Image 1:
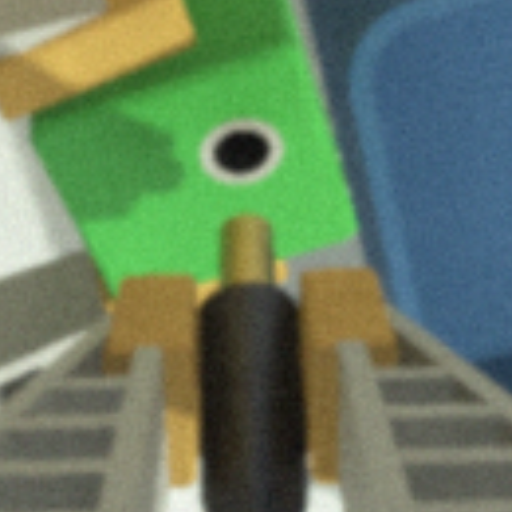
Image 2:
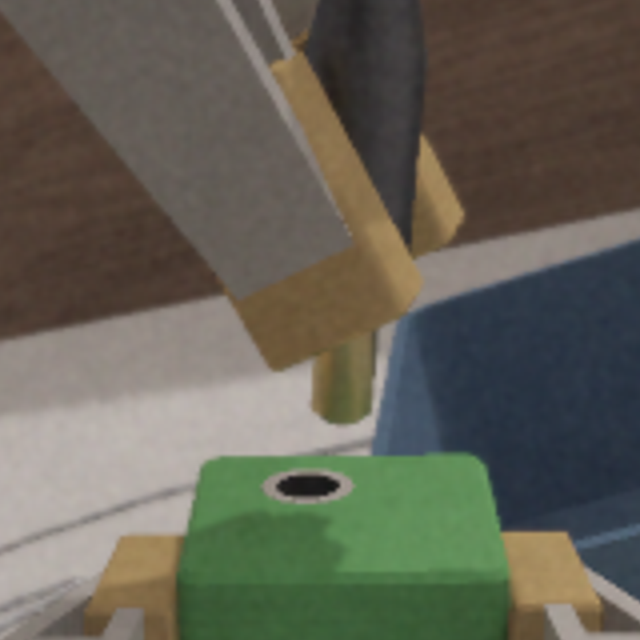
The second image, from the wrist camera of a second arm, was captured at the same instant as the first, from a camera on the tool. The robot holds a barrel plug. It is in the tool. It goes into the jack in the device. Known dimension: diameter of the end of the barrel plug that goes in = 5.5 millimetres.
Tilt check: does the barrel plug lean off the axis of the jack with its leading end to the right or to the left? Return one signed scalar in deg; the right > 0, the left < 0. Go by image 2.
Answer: -4
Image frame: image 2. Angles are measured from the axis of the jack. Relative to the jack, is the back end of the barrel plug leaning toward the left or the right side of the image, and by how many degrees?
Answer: Toward the right side, 4 degrees
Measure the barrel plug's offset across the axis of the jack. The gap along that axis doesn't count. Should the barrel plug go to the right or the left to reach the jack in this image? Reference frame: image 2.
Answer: The left
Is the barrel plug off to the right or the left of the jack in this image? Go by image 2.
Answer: The right
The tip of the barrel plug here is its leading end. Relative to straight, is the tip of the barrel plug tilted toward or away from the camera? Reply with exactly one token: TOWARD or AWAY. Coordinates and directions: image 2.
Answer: AWAY
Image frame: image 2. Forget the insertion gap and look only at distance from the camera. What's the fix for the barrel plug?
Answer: Move it away from the camera.
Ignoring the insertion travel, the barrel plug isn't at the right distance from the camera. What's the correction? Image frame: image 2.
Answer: Move it farther from the camera.
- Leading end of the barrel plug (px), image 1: [245, 226]
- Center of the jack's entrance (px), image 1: [241, 151]
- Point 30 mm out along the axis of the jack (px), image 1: [284, 372]
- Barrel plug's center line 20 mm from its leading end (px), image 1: [251, 391]
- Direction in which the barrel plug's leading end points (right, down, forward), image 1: [0.00, -0.80, 0.59]
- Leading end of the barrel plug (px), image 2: [341, 415]
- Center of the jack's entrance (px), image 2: [307, 486]
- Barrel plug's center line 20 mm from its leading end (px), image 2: [356, 195]
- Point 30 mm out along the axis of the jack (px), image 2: [301, 151]
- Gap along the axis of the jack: 7 mm
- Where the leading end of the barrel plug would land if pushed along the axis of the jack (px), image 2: [341, 492]
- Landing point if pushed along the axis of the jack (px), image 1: [236, 178]
